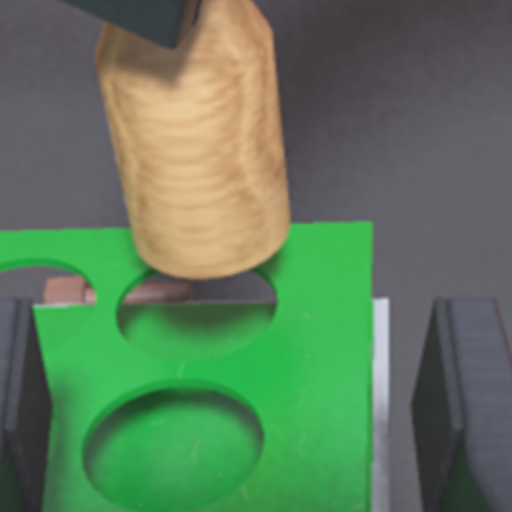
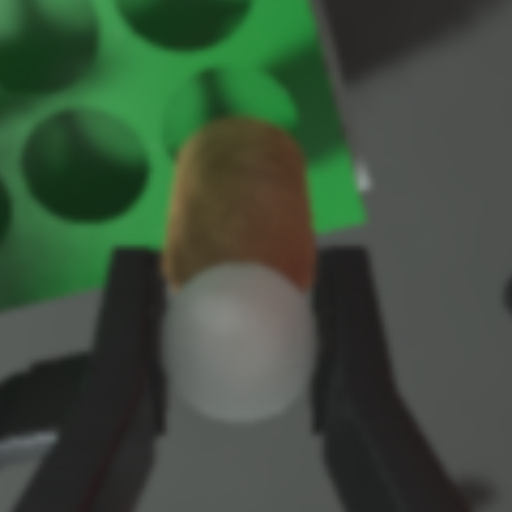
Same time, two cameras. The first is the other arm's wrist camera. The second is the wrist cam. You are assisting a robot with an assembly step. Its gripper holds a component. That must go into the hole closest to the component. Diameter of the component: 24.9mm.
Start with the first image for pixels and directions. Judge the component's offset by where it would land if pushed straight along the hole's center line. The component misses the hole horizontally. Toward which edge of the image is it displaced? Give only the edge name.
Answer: right

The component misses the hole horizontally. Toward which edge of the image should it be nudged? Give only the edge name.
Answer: left
